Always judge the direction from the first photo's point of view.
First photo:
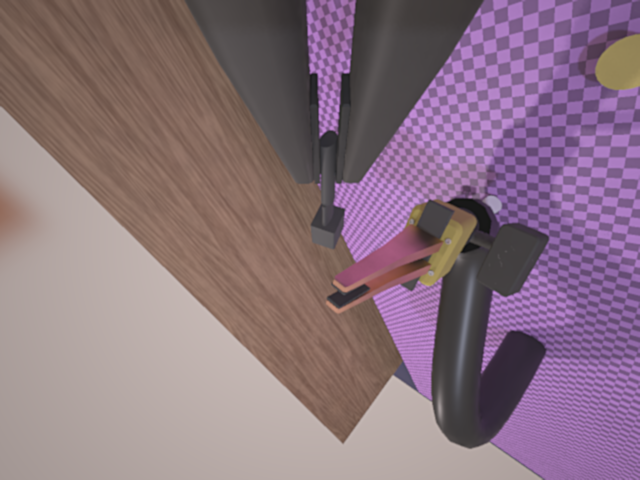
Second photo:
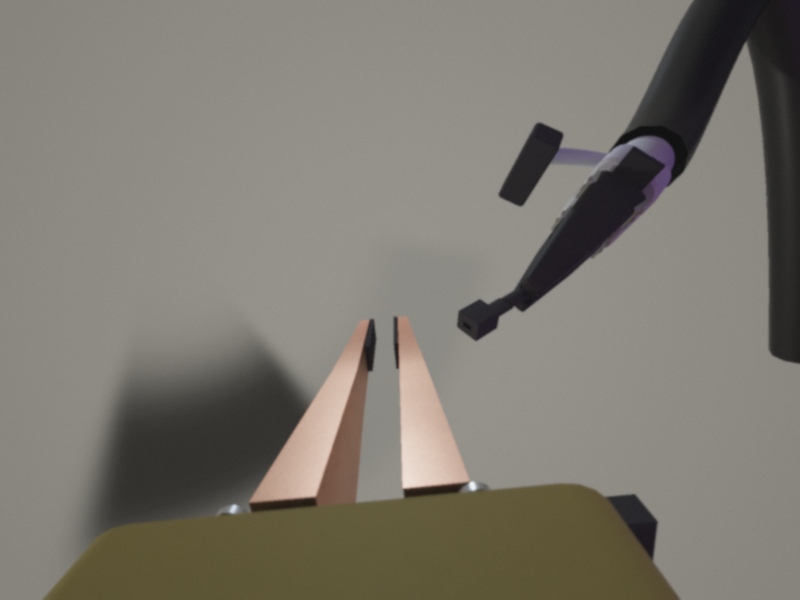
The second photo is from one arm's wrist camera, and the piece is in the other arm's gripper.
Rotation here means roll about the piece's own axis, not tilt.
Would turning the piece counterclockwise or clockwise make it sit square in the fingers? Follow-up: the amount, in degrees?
Counterclockwise, 22°
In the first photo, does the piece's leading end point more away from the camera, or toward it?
Away
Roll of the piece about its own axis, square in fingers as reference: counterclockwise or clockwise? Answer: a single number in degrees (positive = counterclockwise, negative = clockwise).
-22
